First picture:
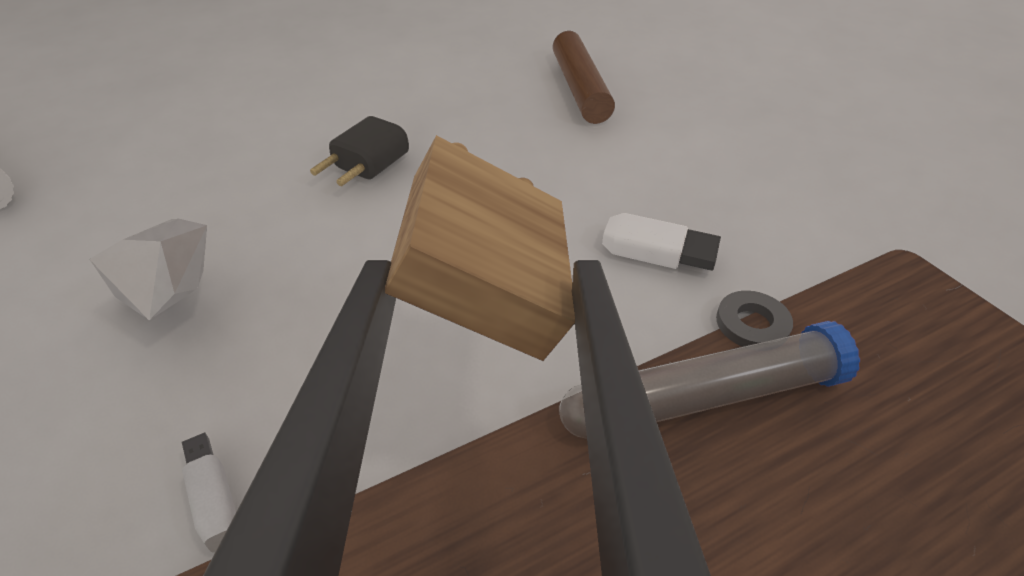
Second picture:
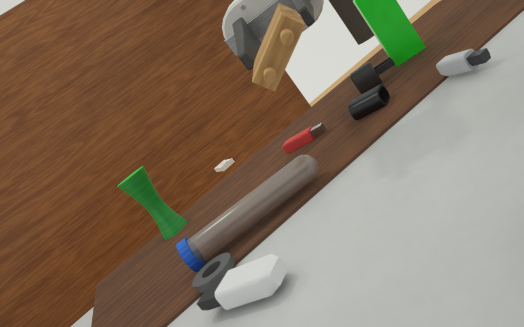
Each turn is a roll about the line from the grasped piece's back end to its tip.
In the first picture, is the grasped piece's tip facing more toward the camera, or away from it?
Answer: away
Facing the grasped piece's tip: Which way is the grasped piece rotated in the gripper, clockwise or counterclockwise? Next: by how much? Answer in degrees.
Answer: counterclockwise, 30°
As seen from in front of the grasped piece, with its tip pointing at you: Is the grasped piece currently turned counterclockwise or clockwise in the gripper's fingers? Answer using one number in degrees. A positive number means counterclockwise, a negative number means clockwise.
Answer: 30
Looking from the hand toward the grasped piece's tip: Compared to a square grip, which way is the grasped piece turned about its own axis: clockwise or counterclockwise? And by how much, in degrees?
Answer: clockwise, 30°
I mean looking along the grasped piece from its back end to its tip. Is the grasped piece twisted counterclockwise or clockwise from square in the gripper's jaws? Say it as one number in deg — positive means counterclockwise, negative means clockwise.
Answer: -30
